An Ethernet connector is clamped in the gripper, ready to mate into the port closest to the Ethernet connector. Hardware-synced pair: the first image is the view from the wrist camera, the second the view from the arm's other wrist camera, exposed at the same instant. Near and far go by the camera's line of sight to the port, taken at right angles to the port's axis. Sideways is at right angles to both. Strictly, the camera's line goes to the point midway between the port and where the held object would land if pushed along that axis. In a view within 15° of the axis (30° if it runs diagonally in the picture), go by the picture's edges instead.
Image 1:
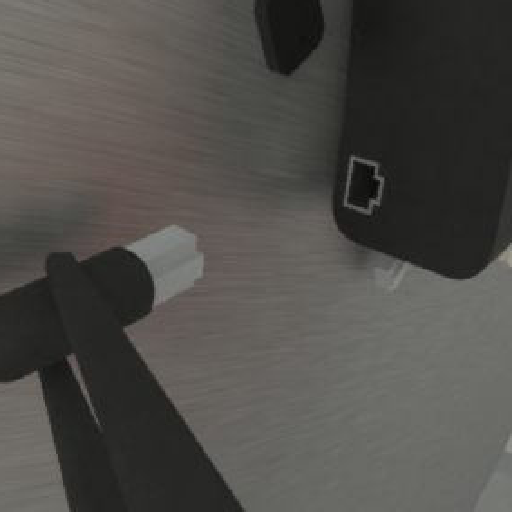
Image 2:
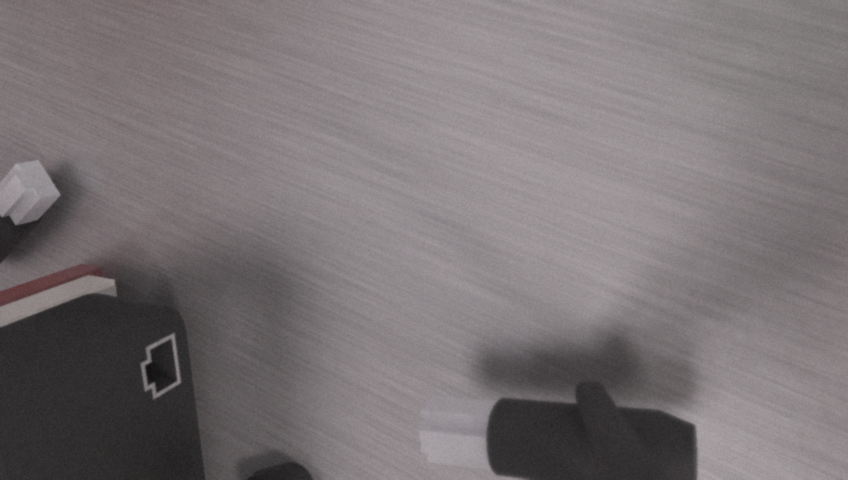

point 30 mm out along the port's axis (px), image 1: (303,207)
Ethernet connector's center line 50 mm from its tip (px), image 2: (686,455)
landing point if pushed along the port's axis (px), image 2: (162,364)
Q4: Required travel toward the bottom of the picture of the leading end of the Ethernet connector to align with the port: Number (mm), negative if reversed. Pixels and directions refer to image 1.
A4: -0.7
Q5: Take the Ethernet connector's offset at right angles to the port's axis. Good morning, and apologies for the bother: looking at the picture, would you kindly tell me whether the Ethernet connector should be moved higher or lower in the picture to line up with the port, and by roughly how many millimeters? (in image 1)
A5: Higher, by 0.7 mm
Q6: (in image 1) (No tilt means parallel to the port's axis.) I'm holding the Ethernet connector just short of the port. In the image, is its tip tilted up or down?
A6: Up
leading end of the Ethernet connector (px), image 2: (430,428)
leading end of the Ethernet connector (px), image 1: (184,254)
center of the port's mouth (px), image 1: (361,185)
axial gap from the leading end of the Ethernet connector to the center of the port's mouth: 75.0 mm
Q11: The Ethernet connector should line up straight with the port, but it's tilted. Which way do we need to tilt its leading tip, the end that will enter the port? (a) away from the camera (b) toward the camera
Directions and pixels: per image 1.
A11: a
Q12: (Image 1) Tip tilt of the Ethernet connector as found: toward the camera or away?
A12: As found, the tip is tilted 5° toward the camera.
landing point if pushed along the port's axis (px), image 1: (362,187)
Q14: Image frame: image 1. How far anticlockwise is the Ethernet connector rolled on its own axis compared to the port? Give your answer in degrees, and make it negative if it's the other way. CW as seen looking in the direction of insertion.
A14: -2
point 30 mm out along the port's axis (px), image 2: (258,388)
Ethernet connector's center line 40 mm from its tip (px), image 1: (23,331)
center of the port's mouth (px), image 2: (163,365)
